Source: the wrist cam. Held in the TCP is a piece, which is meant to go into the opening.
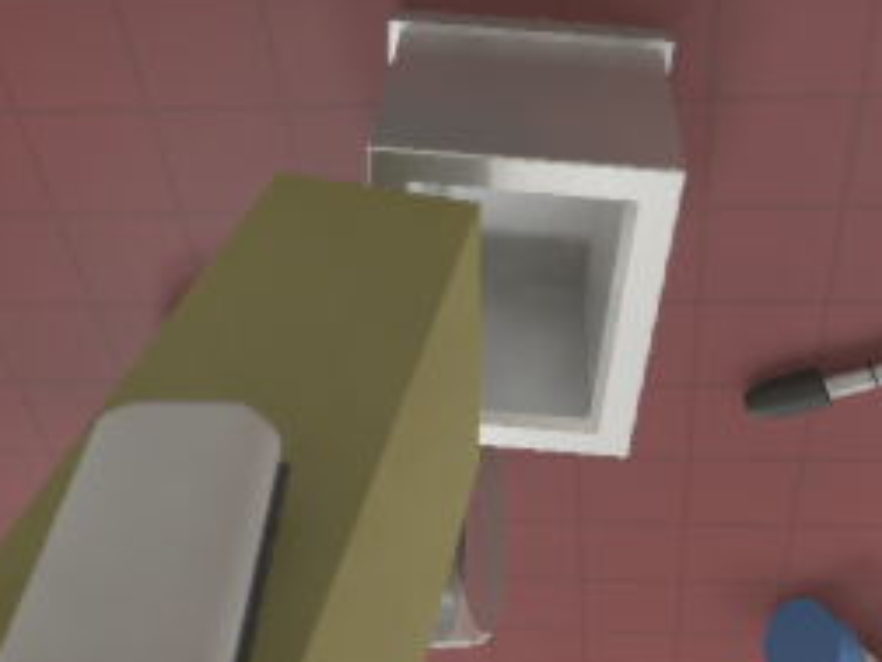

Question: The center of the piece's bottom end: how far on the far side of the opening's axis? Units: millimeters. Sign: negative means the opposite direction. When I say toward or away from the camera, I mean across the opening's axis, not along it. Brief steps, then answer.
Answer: Leading end at (385,323), opening at (511,319)
Gap along the axis ≈ 11.6 mm
Pushed straight in, it lands at (395,272)
Its miss has a component of 33.4 px toward the camera
Scale that way ≈ 3.71 px/mm
Offset = 33.4 / 3.71 = 9.0 mm
Final answer: -9.0

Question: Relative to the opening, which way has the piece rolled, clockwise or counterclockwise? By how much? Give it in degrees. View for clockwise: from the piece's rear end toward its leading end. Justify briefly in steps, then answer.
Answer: Across its leading end, its midline runs from (296,306) to (477,340)
Matched to the opening, that would run from (295,302) to (477,344)
So it's rolled about 3° counterclockwise
Final answer: counterclockwise, 3°

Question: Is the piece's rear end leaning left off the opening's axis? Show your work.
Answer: Leading end at (385,323)
30 mm back along its center line: (316,474)
If it were straight, that would be at (351,491)
The difference has a component of 36.4 px left
At about 6.87 px/mm, that's 36.4 / 6.87 = 5.3 mm
Its rear end leans asin(5.3 / 30) = 10° that way, so its leading end points right
Final answer: yes

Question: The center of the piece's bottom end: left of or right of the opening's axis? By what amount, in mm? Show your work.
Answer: Leading end at (385,323), opening at (511,319)
Gap along the axis ≈ 11.6 mm
Pushed straight in, it lands at (395,272)
Its miss has a component of 121.4 px left
Scale that way ≈ 5.3 px/mm
Offset = 121.4 / 5.3 = 22.9 mm
Final answer: left, 22.9 mm

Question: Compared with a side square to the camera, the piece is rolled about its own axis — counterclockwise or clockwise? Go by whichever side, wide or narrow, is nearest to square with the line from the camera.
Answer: counterclockwise

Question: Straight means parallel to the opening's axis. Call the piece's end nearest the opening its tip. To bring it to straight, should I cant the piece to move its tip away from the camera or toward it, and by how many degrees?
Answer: Tip toward the camera, 4°

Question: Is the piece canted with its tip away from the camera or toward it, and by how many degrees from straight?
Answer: Tip away from the camera, 4°
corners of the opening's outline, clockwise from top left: (419,191), (626,208), (589,427), (415,413)
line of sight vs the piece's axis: 48°
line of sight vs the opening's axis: 50°
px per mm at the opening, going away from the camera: 3.6
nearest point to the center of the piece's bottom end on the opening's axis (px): (509,372)
